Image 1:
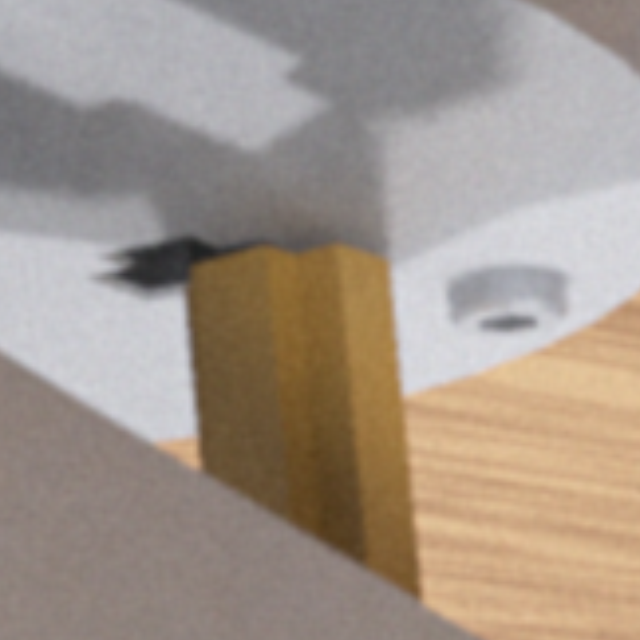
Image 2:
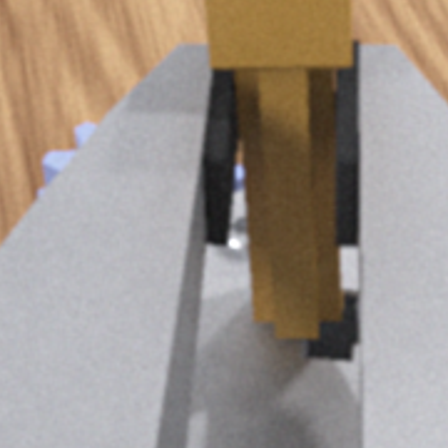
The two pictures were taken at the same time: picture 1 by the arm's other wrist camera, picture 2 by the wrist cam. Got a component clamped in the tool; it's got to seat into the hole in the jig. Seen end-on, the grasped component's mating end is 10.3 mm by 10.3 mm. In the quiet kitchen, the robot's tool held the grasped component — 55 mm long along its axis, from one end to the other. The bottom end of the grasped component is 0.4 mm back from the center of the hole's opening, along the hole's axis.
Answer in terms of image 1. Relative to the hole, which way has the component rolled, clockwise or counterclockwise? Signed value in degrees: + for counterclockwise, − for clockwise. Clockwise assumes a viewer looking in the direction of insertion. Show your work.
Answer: Across its leading end, its midline runs from (211, 294) to (364, 251)
Matched to the hole, that would run from (206, 292) to (369, 253)
So it's rolled about 5° counterclockwise
Final answer: 5

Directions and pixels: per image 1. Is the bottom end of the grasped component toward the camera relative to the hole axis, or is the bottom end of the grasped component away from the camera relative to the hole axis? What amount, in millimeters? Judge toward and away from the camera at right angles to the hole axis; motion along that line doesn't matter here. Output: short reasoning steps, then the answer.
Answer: Image 1: leading end at (286, 273), hole at (202, 271)
Image 2: leading end at (298, 306), hole at (332, 323)
Let g be the gap along the axis, d the offset away from image 1's camera, and s the offset to the right in image 1
s ≈ 4.5 mm
In image 1 it looks 0.2 mm out along the axis: 0.96 g + 0.29 d = 0.2
In image 2 it looks -4.0 mm across the axis (right is positive): 0.61 d - 0.79 s = -4.0
Solving: g = 0.4 mm, d = -0.7 mm
Final answer: Toward, 0.7 mm

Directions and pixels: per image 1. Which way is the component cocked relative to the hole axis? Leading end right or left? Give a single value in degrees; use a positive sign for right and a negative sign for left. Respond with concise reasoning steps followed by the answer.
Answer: Leading end at (286, 273)
10 mm back along its center line: (303, 456)
If it were straight, that would be at (294, 456)
The difference has a component of 9.0 px right
At about 18.71 px/mm, that's 9.0 / 18.71 = 0.5 mm
Its back end leans asin(0.5 / 10) = 3° that way, so its leading end points left
Final answer: -3

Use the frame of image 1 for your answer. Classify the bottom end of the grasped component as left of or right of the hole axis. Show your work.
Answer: Leading end at (286, 273), hole at (202, 271)
Gap along the axis ≈ 0.4 mm
Pushed straight in, it lands at (285, 265)
Its miss has a component of 83.3 px right
Scale that way ≈ 18.62 px/mm
Offset = 83.3 / 18.62 = 4.5 mm
Final answer: Right
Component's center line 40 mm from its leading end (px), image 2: (282, 19)
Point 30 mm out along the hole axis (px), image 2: (332, 121)
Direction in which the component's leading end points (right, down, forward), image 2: [0.05, 0.86, 0.51]
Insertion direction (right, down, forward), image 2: [0.02, 0.84, 0.55]
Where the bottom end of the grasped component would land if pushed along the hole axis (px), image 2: (298, 309)
